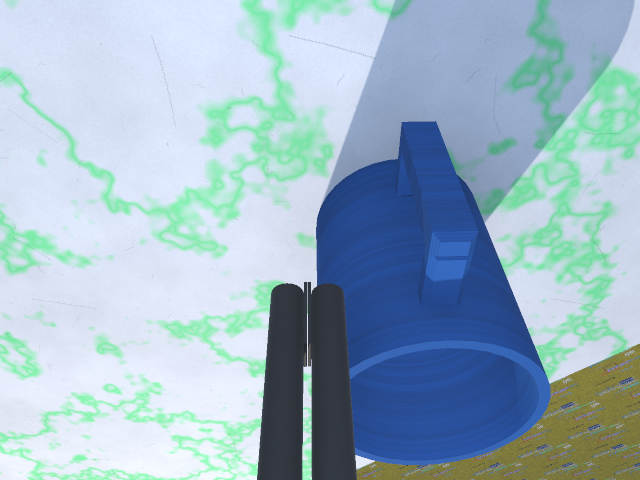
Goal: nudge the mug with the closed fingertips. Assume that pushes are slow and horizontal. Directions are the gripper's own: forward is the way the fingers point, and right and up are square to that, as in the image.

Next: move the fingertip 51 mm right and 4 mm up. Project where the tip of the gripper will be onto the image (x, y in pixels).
(481, 284)

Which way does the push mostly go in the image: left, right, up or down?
right

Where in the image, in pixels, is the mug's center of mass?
(410, 280)

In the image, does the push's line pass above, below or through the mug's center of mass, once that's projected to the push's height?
Above it

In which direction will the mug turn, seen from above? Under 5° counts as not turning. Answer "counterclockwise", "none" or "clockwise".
clockwise

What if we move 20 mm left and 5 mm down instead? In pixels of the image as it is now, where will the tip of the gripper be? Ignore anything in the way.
(241, 305)

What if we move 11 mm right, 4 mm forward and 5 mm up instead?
(343, 272)

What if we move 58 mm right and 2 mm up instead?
(504, 288)

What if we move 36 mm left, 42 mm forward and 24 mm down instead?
(213, 256)
